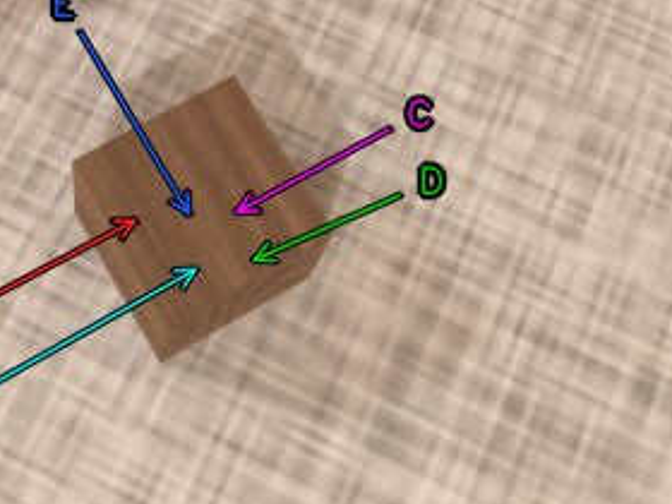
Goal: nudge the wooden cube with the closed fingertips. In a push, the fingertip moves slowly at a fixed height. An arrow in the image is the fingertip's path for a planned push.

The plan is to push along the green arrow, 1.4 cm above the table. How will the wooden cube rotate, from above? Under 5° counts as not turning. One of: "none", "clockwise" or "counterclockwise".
clockwise
